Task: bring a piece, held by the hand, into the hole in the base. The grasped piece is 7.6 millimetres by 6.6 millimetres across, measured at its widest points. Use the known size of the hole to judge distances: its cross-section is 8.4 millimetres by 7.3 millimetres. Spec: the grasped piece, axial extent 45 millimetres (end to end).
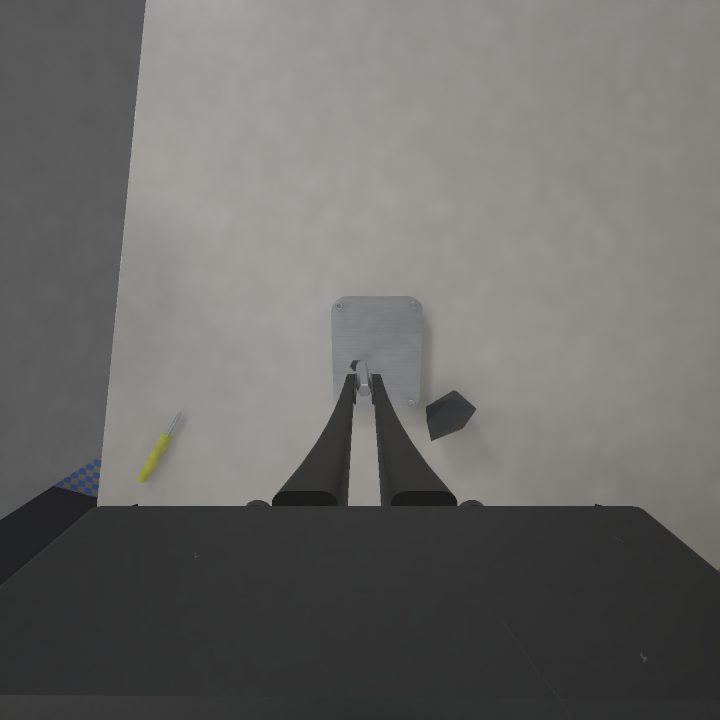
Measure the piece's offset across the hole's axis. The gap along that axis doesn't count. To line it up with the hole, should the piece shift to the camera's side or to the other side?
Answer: the other side

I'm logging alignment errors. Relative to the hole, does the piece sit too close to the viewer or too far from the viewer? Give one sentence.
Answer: It sits too close to the viewer.

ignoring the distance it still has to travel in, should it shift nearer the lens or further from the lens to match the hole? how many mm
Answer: further from the lens, 3 mm

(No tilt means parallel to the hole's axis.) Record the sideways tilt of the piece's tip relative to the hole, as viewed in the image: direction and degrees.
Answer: Left, 3.6°

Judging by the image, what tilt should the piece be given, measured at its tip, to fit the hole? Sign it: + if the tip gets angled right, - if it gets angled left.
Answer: 3.6°

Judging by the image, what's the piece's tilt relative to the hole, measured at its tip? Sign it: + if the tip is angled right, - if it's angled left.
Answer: -3.6°

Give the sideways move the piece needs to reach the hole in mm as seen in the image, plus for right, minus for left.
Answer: -3 mm
